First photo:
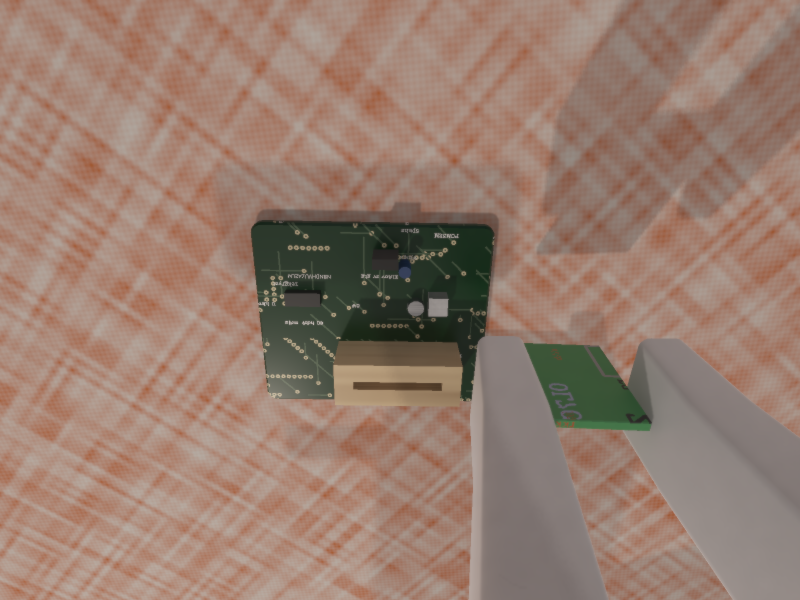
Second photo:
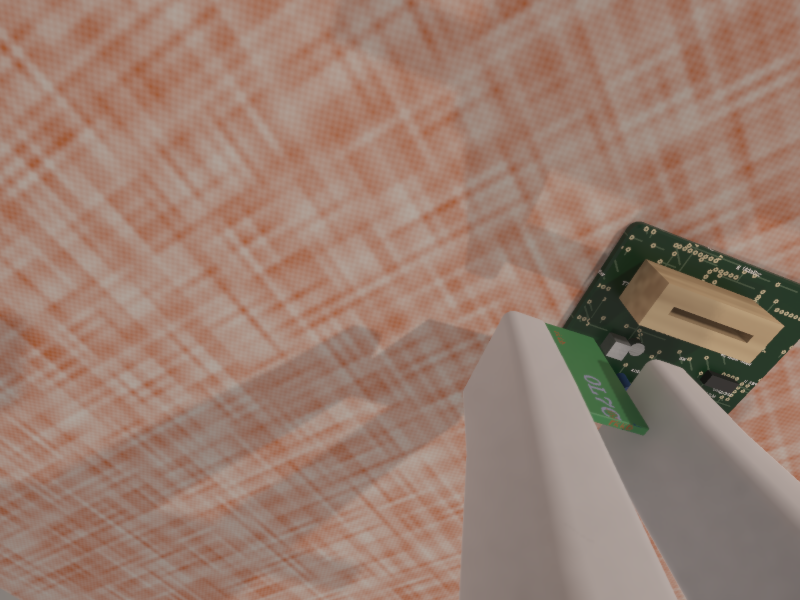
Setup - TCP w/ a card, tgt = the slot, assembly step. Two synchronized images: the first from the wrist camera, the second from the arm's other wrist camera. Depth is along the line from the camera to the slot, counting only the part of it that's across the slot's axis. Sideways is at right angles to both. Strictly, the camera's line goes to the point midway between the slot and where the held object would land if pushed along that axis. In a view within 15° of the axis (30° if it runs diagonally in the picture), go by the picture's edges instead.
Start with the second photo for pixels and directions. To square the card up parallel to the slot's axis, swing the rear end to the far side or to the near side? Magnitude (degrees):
near side, 2.2°

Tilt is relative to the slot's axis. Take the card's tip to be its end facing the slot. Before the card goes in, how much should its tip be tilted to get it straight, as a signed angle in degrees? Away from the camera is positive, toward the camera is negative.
+2.2°

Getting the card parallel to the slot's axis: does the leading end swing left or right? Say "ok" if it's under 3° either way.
ok

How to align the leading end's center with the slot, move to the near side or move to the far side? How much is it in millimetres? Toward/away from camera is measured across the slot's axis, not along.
far side, 27 mm

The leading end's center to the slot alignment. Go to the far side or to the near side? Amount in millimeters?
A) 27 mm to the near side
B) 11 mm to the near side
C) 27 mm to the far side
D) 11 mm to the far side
C
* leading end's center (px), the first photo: (551, 347)
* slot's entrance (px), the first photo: (397, 386)
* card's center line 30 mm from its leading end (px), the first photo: (587, 418)
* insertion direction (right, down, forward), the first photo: [0.00, -0.40, 0.92]
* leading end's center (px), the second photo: (549, 327)
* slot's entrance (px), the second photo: (711, 325)
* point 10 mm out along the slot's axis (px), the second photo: (733, 348)
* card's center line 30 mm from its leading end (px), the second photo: (592, 411)
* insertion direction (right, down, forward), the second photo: [0.02, -0.50, 0.87]
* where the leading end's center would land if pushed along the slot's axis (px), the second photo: (547, 322)
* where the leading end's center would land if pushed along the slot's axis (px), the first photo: (548, 342)

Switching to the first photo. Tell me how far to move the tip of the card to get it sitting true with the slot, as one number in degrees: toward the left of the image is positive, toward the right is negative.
2.3°
